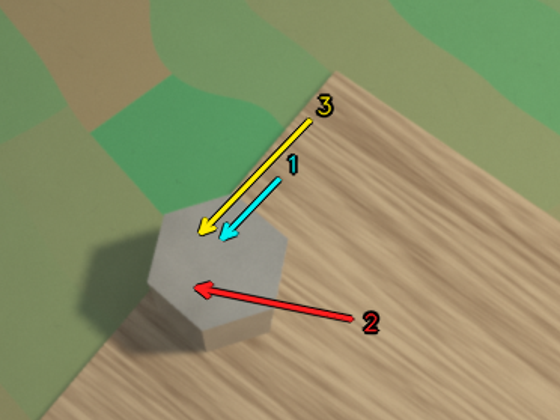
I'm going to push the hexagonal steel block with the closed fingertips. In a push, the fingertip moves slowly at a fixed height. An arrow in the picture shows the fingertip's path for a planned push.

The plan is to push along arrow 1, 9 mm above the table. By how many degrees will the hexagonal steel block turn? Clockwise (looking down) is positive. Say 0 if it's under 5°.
-27
